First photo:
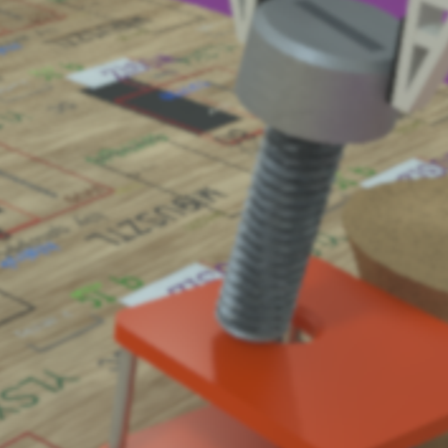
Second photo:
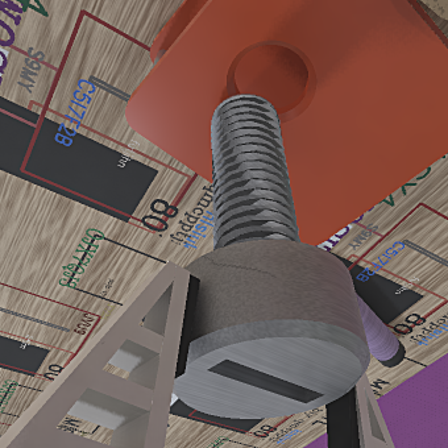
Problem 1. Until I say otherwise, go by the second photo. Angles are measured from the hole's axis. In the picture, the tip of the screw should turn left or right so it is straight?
right
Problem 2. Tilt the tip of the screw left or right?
Right
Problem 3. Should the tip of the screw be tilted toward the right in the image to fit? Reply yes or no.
yes
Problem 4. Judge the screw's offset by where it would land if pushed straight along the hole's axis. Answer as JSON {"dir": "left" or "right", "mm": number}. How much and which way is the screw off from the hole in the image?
{"dir": "left", "mm": 7.4}
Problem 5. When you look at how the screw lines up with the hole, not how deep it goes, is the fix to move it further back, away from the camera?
No
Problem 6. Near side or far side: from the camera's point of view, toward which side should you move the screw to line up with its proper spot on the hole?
Near side
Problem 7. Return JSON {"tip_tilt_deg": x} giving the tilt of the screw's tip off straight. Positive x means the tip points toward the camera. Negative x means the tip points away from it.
{"tip_tilt_deg": 6.1}
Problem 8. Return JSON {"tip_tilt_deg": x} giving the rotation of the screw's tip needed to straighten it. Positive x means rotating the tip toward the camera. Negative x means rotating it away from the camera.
{"tip_tilt_deg": -6.1}
